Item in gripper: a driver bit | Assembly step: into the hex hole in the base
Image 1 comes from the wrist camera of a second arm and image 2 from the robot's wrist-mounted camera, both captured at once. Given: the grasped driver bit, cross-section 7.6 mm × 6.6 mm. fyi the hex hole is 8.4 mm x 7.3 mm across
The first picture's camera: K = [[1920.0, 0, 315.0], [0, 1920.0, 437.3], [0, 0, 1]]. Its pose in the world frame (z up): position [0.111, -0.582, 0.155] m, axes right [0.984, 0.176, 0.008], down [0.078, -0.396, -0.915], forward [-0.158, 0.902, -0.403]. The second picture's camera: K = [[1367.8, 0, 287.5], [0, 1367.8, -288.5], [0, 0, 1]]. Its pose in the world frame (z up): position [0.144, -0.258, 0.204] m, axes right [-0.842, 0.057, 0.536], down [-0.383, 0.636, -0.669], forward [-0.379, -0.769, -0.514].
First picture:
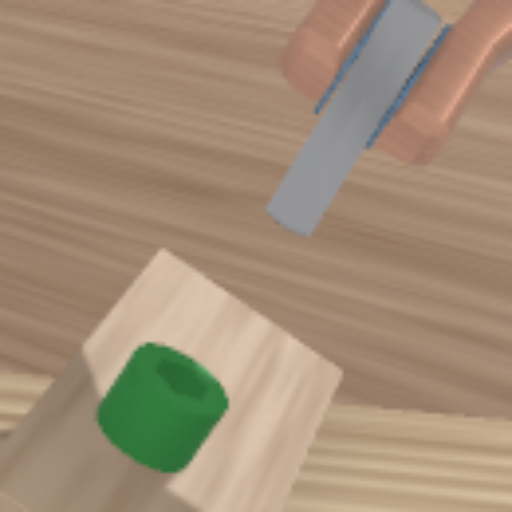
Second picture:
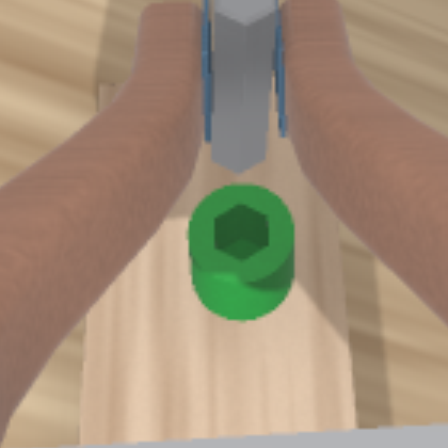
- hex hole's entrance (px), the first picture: (181, 379)
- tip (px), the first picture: (287, 222)
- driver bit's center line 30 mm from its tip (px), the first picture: (411, 19)
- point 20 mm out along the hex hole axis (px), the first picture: (261, 262)
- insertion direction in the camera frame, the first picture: [-0.54, 0.73, 0.42]
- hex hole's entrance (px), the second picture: (241, 231)
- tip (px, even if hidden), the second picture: (237, 147)
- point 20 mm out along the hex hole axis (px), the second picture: (237, 146)
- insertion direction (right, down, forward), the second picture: [0.00, 0.77, 0.64]
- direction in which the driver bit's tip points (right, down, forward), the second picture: [-0.05, 0.72, 0.69]
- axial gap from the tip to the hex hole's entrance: 25 mm
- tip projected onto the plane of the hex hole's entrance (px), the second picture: (242, 255)
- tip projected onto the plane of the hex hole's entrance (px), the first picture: (187, 369)
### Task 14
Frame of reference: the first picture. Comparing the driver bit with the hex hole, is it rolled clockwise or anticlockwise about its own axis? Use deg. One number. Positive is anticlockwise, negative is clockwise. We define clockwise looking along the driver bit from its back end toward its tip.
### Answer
0
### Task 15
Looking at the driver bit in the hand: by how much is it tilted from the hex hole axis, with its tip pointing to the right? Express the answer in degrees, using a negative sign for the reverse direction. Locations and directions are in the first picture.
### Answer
+3
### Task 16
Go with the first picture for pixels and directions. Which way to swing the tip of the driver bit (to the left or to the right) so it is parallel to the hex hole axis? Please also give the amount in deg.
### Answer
left, 3 deg
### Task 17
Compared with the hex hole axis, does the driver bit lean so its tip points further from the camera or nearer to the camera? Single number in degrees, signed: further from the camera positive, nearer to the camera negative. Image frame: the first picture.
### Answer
-4
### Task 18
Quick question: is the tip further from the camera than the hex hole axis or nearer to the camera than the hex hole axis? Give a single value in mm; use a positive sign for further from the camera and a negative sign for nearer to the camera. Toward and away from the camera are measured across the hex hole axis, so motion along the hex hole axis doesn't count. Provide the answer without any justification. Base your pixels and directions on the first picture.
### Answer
+3
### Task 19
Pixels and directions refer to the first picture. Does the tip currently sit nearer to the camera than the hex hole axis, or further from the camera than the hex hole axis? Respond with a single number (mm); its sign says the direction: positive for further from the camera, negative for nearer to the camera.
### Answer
+3
